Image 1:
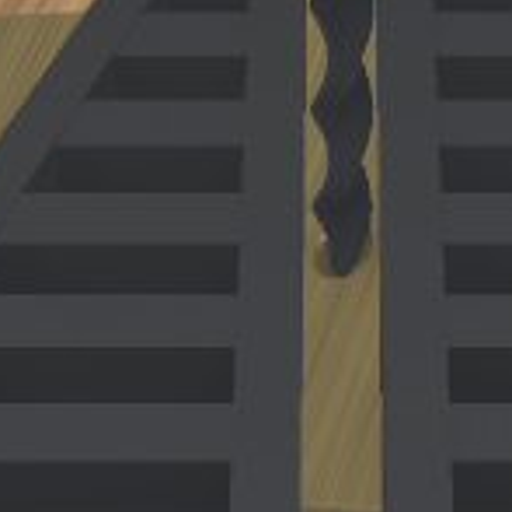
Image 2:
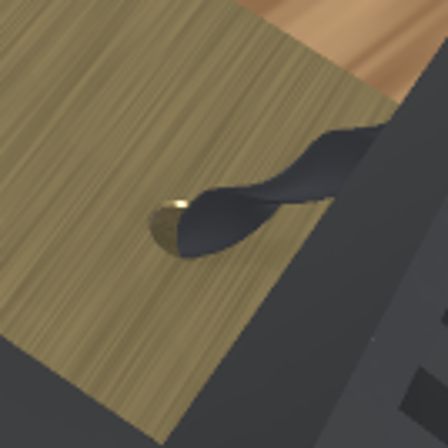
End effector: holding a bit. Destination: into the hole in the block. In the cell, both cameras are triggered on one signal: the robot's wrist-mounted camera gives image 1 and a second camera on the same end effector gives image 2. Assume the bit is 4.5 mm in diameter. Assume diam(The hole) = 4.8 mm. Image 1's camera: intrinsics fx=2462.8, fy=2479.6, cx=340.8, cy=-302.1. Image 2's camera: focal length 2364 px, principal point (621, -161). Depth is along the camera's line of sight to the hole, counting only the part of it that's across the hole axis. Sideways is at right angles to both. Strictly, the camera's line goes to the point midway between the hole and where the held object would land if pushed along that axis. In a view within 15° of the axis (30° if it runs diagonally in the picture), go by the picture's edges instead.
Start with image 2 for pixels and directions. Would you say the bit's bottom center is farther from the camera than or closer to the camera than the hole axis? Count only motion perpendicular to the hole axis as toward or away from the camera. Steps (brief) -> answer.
Image 2: bottom at (186, 233), hole at (182, 229)
Image 1: bottom at (341, 251), hole at (343, 248)
Let g be the gap along the axis, d the offset away from image 2's camera, and s the offset to the right in image 2
s ≈ 0.4 mm
In image 2 it looks -0.1 mm out along the axis: 0.67 g + 0.74 d = -0.1
In image 1 it looks -0.2 mm across the axis (right is positive): 0.75 d + 0.66 s = -0.2
Solving: g = 0.5 mm, d = -0.6 mm
Final answer: Closer
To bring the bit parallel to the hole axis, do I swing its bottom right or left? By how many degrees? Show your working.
Bottom at (186, 233)
10 mm back along its center line: (291, 183)
If it were straight, that would be at (237, 149)
The difference has a component of 64.7 px right
At about 14.13 px/mm, that's 64.7 / 14.13 = 4.6 mm
Its back end leans asin(4.6 / 10) = 27° that way, so its bottom points left
Final answer: Right, 27°
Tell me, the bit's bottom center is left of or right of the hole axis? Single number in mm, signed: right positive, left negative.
0.4
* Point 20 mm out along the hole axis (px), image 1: (211, 88)
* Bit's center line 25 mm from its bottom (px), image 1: (341, 33)
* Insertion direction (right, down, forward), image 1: [0.46, 0.69, 0.56]
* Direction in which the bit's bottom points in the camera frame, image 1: [0.00, 0.74, 0.67]
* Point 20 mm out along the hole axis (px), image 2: (285, 56)
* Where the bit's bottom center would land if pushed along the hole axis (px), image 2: (183, 238)
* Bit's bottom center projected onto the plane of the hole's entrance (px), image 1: (345, 256)
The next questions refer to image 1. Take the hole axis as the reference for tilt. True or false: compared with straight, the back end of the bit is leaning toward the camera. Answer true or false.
true
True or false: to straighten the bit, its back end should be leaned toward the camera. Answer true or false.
false
